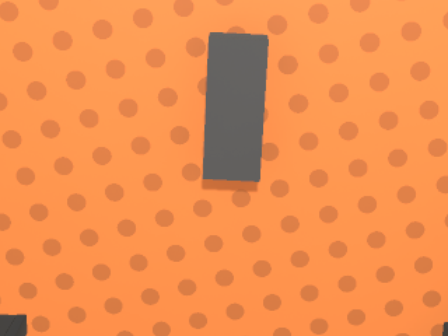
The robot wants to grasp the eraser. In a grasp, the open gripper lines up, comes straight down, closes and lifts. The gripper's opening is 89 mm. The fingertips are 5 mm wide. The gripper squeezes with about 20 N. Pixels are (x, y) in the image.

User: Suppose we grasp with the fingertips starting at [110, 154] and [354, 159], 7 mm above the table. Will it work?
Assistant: Yes.
